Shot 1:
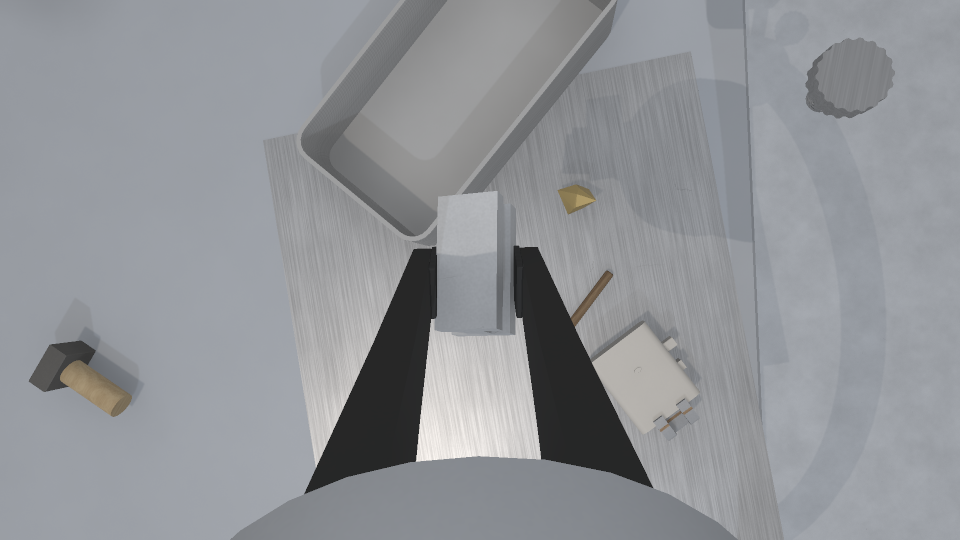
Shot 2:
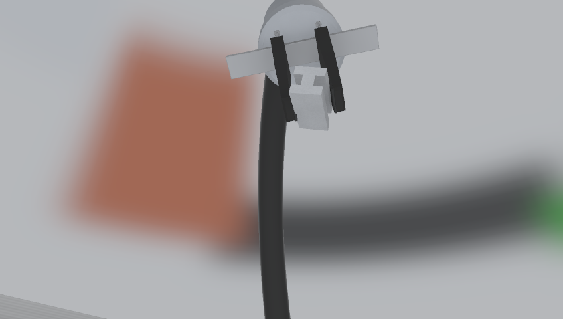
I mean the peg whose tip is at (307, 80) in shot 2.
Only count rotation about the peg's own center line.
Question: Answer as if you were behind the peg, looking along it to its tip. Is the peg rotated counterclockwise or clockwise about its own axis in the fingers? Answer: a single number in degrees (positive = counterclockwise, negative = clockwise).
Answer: +20
